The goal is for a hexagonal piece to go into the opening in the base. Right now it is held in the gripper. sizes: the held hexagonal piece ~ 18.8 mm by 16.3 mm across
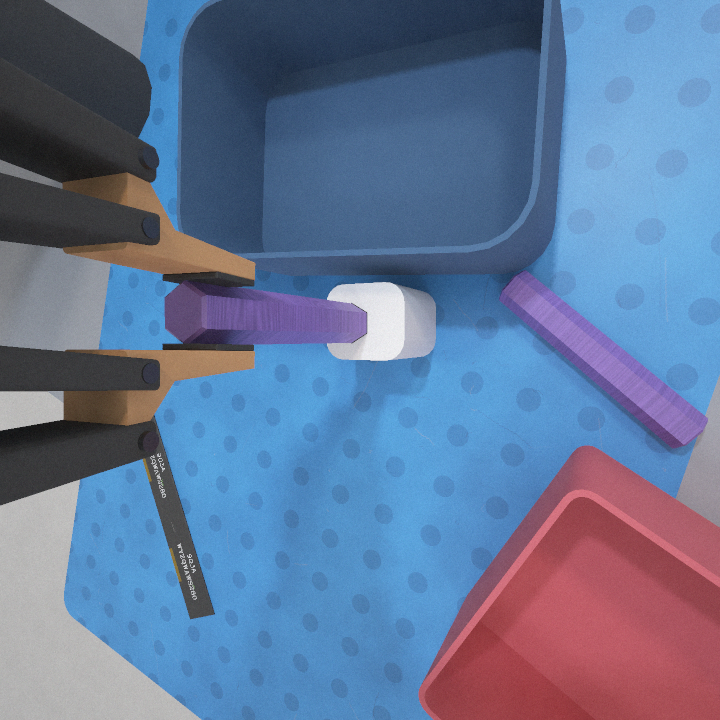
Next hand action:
It's lined up and straight, so guide it straight in.

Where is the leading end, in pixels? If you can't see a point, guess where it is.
(352, 323)

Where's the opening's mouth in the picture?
(351, 323)

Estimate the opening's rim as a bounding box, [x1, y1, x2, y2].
[336, 303, 367, 342]

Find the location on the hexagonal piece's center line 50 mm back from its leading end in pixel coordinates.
(290, 319)

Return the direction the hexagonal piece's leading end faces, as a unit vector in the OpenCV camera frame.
[0.43, -0.04, 0.90]

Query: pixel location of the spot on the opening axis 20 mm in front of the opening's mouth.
(330, 321)

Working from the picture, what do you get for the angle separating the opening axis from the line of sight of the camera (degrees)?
28 deg

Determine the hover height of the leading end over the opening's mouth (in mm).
0.2 mm

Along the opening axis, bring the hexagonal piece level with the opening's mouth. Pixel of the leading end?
(352, 323)

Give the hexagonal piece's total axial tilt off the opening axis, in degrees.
0 deg
